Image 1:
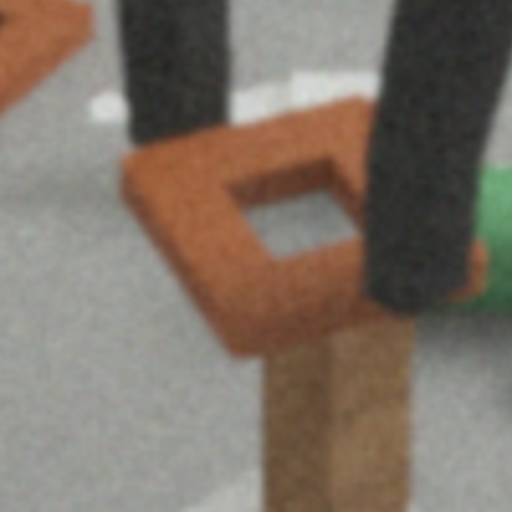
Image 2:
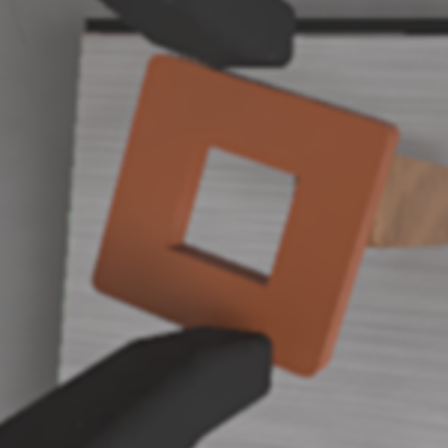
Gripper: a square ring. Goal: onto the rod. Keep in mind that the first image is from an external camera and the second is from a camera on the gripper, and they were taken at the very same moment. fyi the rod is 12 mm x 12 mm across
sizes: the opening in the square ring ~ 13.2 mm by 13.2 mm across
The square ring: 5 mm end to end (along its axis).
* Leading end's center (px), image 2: [246, 209]
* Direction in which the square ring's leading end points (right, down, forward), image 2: [0.43, -0.08, 0.90]
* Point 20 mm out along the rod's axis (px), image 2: [284, 192]
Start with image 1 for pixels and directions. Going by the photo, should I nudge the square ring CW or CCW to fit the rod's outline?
Nudge it 15° CCW.
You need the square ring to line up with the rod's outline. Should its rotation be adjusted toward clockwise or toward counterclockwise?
It should be adjusted toward counterclockwise.
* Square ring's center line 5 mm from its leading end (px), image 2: [230, 213]
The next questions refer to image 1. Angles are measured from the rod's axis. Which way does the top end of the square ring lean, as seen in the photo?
Right
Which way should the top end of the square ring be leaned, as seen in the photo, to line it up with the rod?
Left
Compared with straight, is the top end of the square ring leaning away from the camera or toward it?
Toward
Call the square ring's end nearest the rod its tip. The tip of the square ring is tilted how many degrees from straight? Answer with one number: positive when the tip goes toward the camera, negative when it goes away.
-5°
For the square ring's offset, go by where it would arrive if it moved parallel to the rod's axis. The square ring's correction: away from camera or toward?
Away from the camera.
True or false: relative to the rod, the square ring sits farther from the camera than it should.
False
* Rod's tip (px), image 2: [336, 197]
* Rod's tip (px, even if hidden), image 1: [337, 289]
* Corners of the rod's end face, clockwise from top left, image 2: [300, 155], [378, 159], [373, 240], [295, 234]
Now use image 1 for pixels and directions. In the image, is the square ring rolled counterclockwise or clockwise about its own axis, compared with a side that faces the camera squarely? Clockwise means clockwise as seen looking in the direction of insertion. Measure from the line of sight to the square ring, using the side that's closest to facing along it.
Counterclockwise
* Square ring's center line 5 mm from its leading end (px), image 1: [302, 207]
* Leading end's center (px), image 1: [299, 242]
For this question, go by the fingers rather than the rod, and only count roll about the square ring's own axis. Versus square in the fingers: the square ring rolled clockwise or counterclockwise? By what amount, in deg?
Clockwise, 15°
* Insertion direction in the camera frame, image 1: [-0.04, 0.85, 0.52]
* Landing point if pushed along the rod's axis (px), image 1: [299, 325]
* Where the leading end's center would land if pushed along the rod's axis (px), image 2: [277, 210]
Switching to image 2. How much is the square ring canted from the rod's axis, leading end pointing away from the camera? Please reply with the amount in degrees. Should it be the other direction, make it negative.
0
